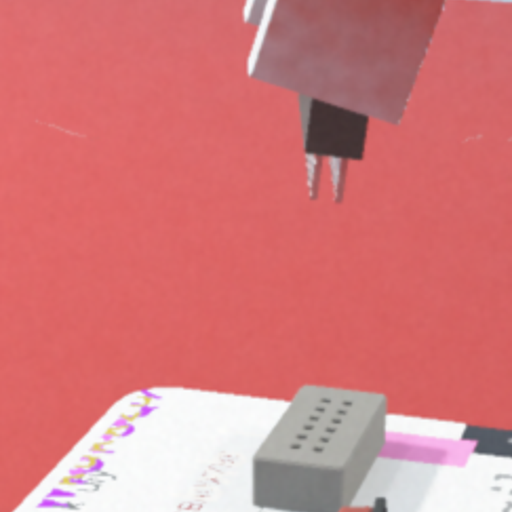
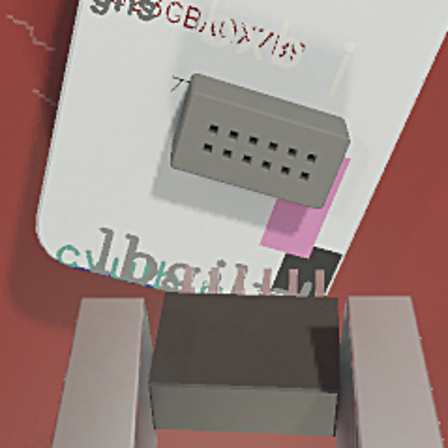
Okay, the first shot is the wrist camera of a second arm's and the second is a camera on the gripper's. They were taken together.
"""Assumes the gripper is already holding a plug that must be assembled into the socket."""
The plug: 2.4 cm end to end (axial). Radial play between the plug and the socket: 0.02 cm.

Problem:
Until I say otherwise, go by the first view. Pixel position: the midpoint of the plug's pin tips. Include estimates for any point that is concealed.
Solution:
(322, 176)
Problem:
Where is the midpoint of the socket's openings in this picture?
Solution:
(322, 424)
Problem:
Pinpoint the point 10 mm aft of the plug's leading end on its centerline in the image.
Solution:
(331, 111)
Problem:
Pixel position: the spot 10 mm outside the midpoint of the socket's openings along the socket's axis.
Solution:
(323, 364)
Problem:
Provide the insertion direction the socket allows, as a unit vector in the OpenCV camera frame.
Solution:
[-0.08, 0.91, 0.40]
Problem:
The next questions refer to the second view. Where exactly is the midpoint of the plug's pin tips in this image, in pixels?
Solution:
(254, 281)
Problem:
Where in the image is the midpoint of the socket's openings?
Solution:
(259, 153)
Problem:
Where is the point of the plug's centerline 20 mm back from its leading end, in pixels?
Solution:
(245, 387)
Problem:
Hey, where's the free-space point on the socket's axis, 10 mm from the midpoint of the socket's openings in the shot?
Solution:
(261, 181)
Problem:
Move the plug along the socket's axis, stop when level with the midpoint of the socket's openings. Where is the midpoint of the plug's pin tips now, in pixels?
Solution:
(247, 150)
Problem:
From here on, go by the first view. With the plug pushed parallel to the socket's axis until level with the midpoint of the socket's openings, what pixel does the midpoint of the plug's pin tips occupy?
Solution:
(318, 429)
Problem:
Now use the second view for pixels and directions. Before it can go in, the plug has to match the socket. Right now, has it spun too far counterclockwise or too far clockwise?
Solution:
counterclockwise
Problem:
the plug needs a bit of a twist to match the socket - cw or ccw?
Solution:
cw
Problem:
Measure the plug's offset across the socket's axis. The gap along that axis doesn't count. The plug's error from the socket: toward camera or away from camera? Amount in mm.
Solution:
Toward camera, 1 mm.
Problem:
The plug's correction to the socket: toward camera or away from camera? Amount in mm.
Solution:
Away from camera, 1 mm.
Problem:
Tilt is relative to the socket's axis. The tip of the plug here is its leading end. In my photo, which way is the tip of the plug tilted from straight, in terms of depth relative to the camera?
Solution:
Toward the camera
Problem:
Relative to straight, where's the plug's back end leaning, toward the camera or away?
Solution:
It's leaning away from the camera.
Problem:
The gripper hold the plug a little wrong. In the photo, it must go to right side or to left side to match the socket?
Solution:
Right side
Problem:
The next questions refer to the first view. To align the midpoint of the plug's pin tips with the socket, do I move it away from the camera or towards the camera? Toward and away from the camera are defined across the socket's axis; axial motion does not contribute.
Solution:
away
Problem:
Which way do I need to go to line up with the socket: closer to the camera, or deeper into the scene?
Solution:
Deeper into the scene.
